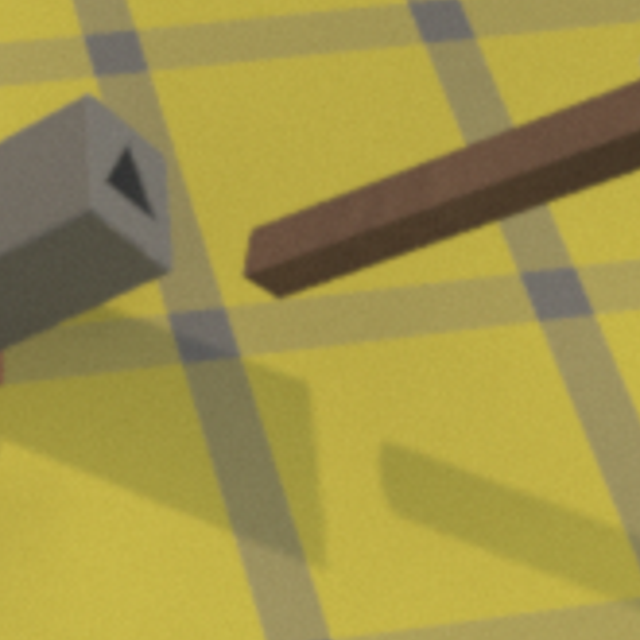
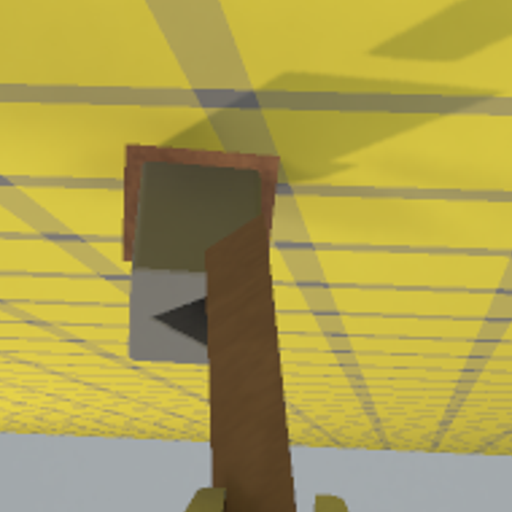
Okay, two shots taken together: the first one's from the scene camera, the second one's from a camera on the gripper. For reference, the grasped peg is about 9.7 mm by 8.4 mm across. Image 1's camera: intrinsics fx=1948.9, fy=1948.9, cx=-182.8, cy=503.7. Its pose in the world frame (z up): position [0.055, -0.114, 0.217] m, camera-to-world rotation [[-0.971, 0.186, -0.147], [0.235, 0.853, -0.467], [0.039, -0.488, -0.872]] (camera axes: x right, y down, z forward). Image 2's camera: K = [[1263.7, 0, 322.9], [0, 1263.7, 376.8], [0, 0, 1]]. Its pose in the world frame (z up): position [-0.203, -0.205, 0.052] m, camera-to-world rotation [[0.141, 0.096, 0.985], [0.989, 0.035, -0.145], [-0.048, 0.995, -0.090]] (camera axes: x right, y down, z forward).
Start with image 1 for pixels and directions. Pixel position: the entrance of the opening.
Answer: (131, 181)
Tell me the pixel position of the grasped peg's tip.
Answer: (254, 269)
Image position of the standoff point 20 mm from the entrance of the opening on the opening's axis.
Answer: (272, 110)
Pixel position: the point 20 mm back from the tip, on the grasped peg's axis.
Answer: (404, 214)
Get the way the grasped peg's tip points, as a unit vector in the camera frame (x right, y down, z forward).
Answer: [-0.77, 0.27, 0.58]
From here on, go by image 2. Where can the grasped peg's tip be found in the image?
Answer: (246, 243)
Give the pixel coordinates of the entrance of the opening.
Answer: (194, 321)
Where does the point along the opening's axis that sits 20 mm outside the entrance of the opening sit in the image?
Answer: (191, 413)
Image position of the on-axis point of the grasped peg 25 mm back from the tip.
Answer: (255, 353)
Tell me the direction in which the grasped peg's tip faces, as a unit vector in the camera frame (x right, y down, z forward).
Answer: [-0.09, -0.60, 0.79]
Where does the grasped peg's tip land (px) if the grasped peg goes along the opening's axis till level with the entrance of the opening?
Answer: (246, 220)
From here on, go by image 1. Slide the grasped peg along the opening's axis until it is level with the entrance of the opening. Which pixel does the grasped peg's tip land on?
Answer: (216, 286)
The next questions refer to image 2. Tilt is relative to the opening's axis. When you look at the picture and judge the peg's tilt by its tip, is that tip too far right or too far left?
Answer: The tip is too far left.
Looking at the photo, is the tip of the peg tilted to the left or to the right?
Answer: To the left.
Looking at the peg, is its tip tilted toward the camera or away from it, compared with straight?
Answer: away
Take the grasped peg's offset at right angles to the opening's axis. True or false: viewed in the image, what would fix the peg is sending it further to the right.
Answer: False
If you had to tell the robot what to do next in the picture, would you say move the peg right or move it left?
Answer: I'd say move it left.
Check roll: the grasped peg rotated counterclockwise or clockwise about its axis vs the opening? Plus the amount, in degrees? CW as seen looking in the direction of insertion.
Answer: 11° counterclockwise
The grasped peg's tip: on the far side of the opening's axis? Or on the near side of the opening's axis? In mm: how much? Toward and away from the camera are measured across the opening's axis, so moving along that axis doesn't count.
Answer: 17.7 mm to the near side
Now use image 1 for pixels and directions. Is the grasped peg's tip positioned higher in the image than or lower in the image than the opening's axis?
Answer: lower
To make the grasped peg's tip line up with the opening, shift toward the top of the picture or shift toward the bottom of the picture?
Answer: up
